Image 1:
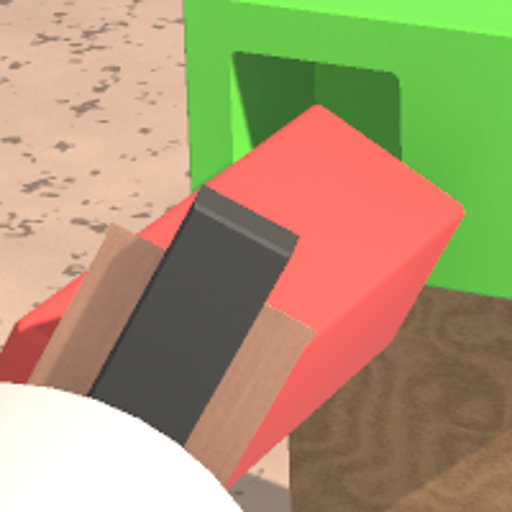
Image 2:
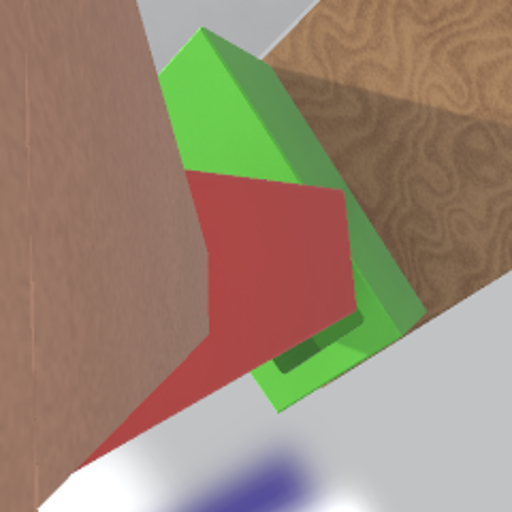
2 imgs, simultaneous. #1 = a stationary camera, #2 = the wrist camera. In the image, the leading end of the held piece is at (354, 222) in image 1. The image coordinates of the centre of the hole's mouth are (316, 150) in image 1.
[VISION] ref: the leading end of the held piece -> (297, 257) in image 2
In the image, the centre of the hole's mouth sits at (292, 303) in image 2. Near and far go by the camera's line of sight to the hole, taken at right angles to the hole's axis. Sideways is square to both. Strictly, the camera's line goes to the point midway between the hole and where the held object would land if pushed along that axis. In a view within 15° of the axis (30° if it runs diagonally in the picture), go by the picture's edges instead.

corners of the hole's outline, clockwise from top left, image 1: (229, 49), (399, 73), (403, 251), (235, 224)
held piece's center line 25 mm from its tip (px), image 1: (282, 281)
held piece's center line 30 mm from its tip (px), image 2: (236, 269)
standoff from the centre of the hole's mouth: 3 mm
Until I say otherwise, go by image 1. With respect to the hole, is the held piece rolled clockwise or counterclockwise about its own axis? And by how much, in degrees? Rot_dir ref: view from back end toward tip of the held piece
clockwise, 29°
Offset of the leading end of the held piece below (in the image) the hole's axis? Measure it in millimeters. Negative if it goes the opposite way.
13
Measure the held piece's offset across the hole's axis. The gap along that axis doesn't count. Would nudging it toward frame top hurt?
No
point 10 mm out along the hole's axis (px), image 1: (287, 171)
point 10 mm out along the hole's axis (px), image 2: (275, 309)
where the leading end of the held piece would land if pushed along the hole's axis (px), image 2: (302, 256)
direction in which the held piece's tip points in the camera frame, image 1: [0.43, -0.29, 0.86]
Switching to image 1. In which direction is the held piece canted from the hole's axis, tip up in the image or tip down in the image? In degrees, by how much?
0°
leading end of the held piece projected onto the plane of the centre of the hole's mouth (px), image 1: (364, 215)
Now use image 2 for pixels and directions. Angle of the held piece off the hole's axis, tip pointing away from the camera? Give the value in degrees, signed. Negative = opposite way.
0
